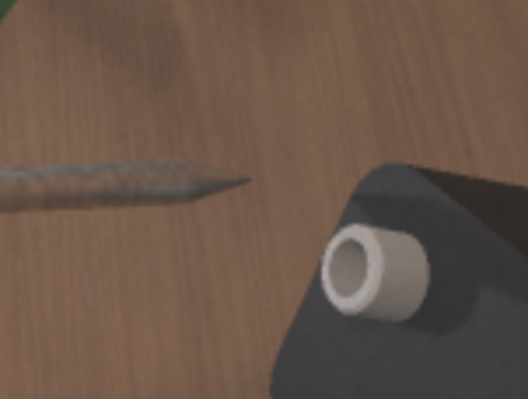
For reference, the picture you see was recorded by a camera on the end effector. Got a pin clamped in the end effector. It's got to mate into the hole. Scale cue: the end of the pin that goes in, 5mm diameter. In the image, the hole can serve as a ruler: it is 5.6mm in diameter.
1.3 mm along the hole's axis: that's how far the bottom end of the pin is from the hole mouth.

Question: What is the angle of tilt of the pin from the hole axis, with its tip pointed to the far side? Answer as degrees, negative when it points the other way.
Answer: -3
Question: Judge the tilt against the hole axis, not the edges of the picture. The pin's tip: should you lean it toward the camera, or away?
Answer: away
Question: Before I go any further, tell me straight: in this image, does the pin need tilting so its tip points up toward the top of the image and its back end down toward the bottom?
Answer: No
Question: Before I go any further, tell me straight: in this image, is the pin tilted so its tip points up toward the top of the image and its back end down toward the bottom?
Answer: Yes
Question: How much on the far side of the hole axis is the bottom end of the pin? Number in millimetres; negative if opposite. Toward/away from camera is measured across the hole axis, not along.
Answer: 16
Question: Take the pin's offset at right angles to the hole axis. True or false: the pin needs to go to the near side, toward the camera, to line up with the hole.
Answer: True
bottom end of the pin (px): (249, 179)
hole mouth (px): (348, 268)
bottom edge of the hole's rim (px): (343, 297)
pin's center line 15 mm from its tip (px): (109, 185)
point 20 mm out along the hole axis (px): (144, 230)
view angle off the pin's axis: 64°
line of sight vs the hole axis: 56°
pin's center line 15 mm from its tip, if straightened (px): (115, 153)
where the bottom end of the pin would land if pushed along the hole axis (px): (260, 181)
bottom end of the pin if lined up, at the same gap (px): (334, 265)
